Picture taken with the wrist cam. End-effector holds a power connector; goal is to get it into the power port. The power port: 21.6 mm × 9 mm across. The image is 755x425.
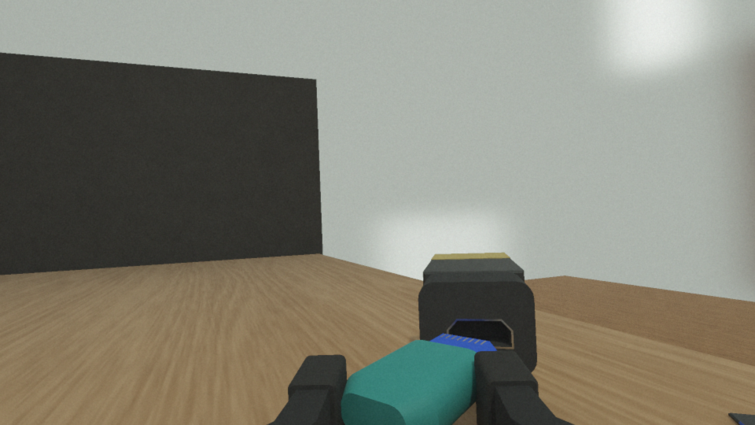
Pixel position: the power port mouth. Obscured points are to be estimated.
(479, 333)

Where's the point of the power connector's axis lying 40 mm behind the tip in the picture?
(388, 407)

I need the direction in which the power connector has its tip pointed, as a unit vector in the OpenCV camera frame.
[0.60, -0.05, 0.80]

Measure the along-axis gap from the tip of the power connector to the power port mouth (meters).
0.026 m

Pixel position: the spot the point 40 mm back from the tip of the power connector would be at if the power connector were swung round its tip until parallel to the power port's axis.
(468, 413)

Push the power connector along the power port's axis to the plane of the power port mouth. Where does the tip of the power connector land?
(465, 328)

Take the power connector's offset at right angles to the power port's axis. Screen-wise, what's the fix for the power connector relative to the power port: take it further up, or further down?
Take it further down on the screen.

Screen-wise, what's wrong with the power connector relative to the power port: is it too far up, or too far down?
It's too far up on the screen.

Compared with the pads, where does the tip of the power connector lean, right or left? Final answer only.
Right

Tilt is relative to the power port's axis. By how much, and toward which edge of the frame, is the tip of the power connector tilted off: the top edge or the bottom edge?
3° toward the top edge

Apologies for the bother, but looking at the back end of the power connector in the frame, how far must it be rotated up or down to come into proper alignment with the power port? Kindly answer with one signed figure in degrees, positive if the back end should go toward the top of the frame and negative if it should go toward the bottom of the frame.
+3°

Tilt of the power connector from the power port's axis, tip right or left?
Right

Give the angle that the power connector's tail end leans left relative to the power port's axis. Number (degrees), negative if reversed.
26

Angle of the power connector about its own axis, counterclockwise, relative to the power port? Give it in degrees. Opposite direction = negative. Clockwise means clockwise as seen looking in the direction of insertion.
-1
